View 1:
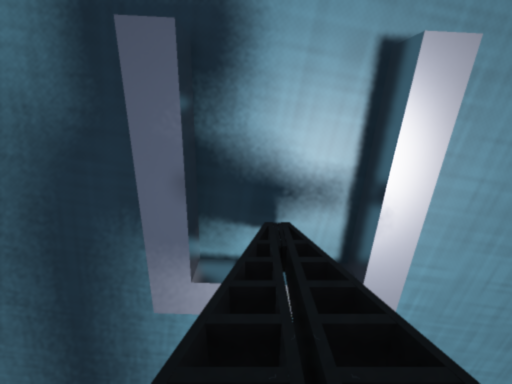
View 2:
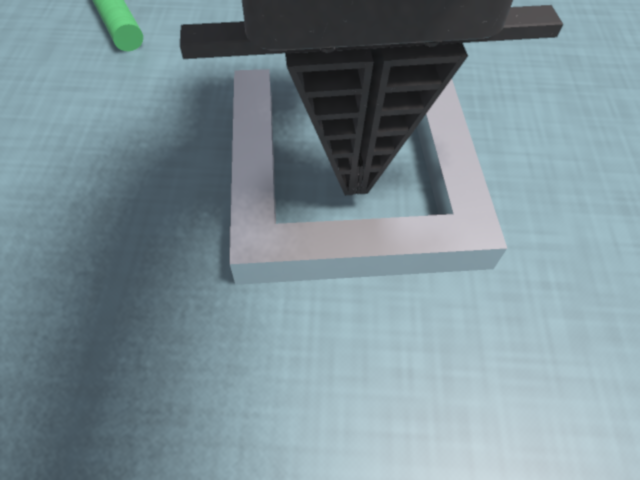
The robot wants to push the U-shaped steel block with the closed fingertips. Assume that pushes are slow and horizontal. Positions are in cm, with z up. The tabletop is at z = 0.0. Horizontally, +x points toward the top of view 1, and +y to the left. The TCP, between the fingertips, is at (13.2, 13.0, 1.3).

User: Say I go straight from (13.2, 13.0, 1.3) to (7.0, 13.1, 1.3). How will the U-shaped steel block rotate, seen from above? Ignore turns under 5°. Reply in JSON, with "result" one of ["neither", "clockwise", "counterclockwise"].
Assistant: {"result": "neither"}
